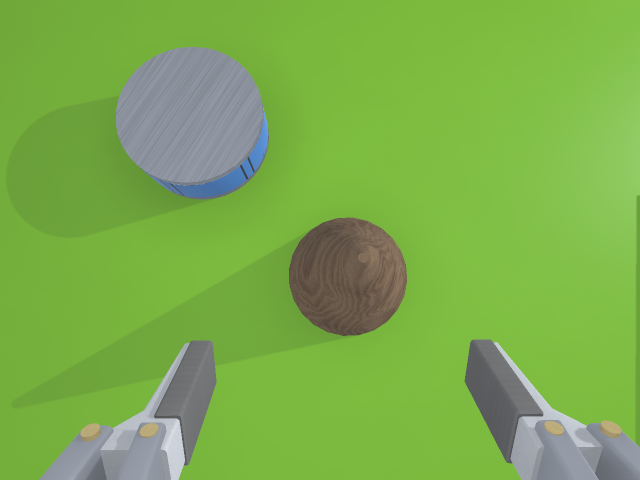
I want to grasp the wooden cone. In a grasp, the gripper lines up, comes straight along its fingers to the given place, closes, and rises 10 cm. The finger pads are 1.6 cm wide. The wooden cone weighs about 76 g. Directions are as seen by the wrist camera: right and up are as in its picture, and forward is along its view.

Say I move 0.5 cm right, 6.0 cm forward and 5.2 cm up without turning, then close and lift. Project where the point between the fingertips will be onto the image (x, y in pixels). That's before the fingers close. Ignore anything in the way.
(344, 225)

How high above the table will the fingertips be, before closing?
5.1 cm

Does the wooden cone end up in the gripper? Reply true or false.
false
